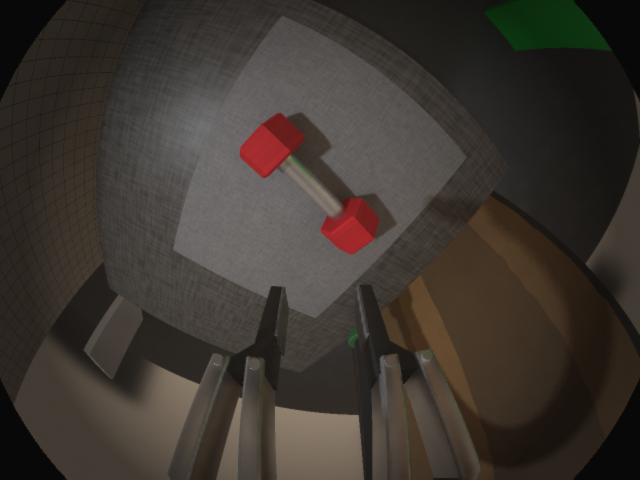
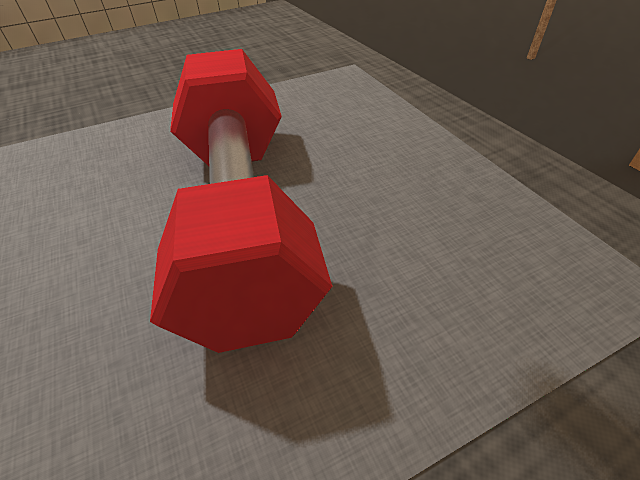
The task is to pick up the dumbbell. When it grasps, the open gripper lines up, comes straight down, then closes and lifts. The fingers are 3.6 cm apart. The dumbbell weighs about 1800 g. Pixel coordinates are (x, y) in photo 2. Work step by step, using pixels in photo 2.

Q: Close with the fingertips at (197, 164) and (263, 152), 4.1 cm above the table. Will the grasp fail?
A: Way in: clear.
The fingers overlap it by 0.3 cm from their tips.
They meet a corner or a slope.
That's too steep for friction to hold.
Answer: Yes.
